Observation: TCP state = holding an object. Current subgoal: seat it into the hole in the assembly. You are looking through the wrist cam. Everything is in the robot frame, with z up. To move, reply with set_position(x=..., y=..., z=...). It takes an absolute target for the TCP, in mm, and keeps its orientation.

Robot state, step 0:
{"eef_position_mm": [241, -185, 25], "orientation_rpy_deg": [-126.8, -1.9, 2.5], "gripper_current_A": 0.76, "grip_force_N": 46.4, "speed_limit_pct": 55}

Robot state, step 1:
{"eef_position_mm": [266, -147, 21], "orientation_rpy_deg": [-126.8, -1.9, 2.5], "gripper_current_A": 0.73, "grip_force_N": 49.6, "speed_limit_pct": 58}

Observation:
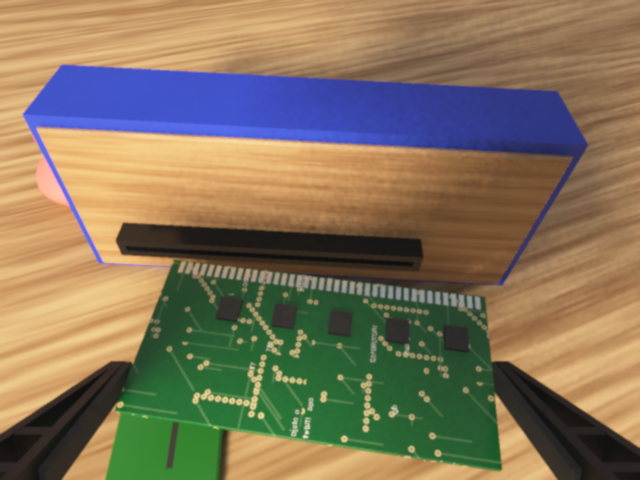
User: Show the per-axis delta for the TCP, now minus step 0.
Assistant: [25, 38, -4]
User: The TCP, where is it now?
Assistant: [266, -147, 21]
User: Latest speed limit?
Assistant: 58%
